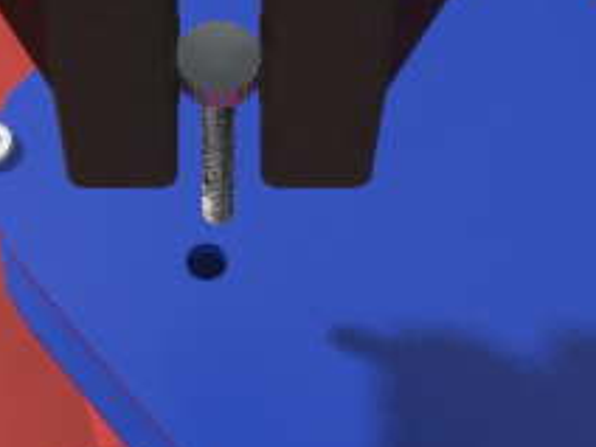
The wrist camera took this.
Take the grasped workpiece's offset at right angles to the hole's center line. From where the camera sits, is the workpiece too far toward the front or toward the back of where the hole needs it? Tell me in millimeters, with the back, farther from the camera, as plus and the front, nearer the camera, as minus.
-2.6 mm
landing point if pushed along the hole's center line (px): [217, 284]
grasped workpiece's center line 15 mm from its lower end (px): [218, 129]
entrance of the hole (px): [206, 261]
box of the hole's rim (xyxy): [185, 243, 227, 280]
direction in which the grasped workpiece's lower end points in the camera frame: [0.00, 0.48, 0.88]
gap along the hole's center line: 15.3 mm
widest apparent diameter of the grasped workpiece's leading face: 31 px
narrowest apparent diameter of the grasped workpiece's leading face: 27 px
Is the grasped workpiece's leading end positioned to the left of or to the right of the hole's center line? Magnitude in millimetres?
right, 1.1 mm
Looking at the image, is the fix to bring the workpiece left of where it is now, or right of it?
The fix is to bring it left.
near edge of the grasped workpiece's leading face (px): [218, 225]
